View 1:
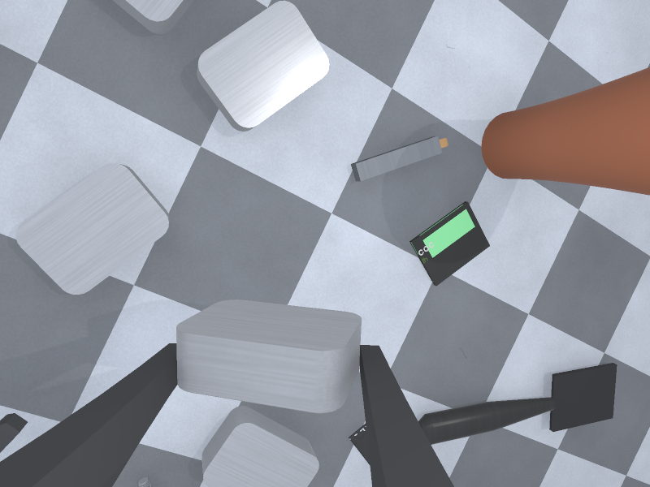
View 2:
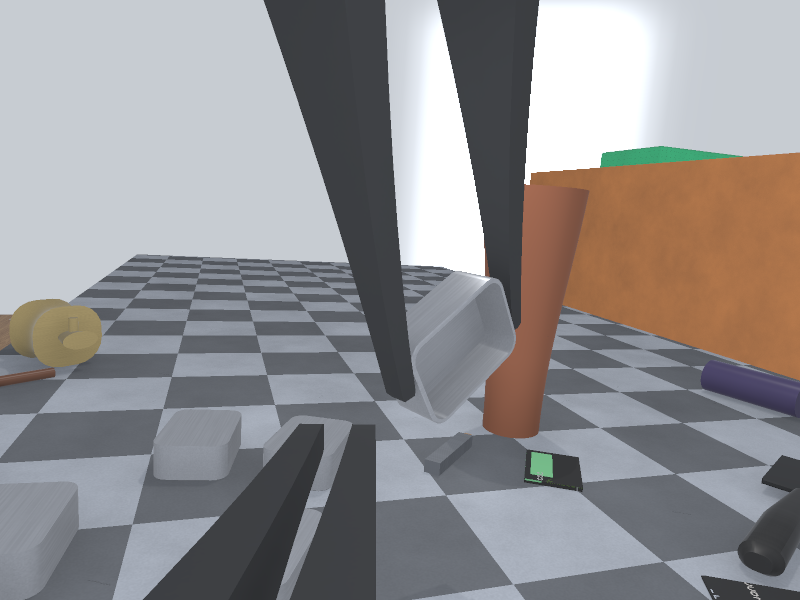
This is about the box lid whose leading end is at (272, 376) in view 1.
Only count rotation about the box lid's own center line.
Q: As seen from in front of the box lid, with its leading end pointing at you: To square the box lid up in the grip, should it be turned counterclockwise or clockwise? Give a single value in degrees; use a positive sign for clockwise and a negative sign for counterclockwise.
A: +14.0
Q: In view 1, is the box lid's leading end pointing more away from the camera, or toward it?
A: Away
